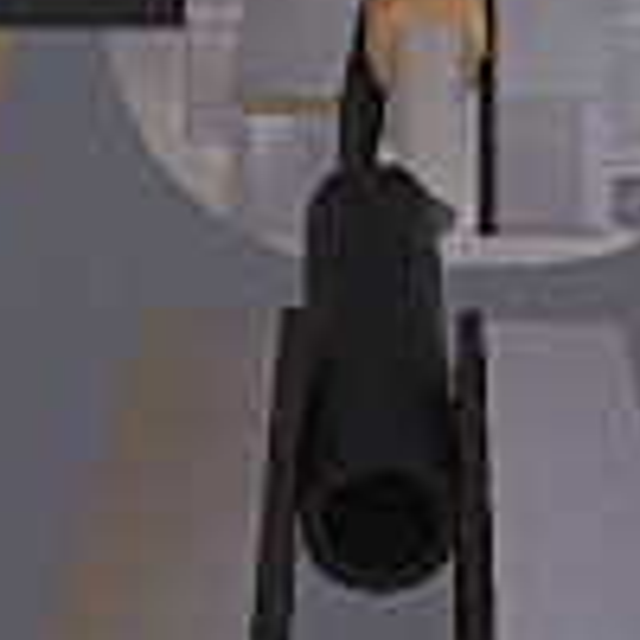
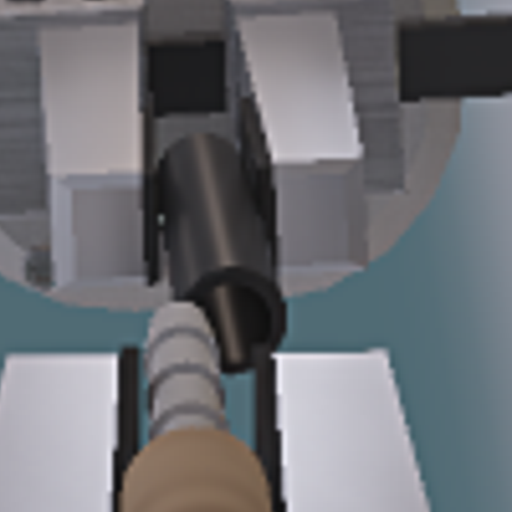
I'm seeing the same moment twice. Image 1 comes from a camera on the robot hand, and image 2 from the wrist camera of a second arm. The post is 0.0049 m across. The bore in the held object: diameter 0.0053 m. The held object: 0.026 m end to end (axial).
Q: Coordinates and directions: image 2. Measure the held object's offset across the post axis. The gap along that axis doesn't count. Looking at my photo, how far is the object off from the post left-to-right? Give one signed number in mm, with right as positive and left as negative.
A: +3.5 mm
